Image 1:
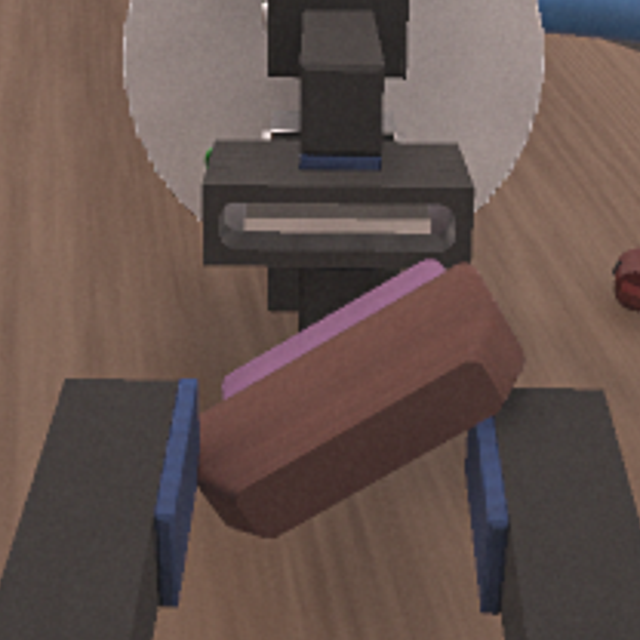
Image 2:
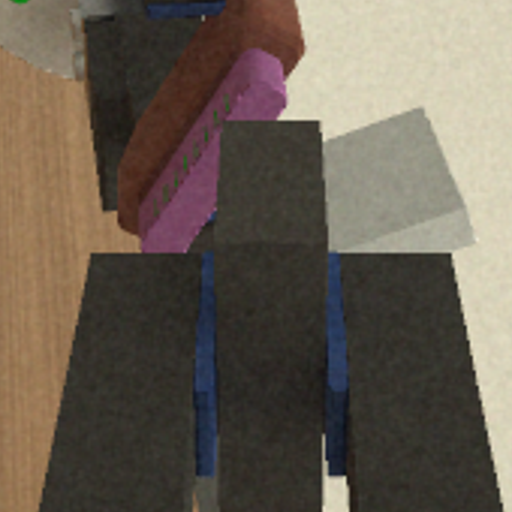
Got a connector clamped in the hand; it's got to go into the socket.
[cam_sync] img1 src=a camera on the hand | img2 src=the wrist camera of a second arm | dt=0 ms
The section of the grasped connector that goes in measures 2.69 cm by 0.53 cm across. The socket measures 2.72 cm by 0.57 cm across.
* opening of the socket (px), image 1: [337, 227]
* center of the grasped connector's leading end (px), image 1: [336, 336]
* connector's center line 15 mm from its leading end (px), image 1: [354, 399]
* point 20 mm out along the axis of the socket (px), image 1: [339, 278]
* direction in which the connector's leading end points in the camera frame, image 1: [-0.11, -0.43, 0.90]
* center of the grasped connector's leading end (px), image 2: [211, 176]
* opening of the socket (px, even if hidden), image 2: [271, 259]
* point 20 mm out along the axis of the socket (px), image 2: [271, 170]
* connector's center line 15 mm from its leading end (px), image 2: [205, 109]
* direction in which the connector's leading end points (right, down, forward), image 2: [0.08, 0.58, -0.81]
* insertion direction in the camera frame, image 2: [0.00, 0.49, -0.87]
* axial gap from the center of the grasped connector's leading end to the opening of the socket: 18.9 mm
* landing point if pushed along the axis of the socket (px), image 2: [205, 260]
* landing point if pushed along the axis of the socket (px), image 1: [335, 283]

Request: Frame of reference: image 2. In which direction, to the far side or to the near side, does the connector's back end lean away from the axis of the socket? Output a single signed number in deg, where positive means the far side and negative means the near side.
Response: -6

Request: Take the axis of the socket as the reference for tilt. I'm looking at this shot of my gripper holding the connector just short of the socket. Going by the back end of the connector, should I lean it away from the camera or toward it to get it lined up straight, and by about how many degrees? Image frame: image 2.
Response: Away from the camera, 6°

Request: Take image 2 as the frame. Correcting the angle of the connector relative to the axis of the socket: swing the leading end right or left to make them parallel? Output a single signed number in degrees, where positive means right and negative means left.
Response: -5

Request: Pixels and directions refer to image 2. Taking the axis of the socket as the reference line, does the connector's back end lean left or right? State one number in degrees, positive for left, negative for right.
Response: 5

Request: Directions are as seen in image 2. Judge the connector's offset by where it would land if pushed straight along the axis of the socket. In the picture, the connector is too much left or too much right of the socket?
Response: Too much left

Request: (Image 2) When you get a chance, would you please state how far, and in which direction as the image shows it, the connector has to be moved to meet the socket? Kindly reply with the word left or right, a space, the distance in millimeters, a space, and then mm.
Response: right 6.7 mm

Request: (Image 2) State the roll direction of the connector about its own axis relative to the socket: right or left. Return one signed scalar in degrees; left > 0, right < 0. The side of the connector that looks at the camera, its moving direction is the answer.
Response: -31

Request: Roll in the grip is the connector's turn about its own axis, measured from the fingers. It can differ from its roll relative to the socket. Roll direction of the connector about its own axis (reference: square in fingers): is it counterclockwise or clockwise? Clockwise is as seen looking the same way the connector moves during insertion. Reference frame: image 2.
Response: counterclockwise

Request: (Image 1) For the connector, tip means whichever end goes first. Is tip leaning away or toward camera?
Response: toward

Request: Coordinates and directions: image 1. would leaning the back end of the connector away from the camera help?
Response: no
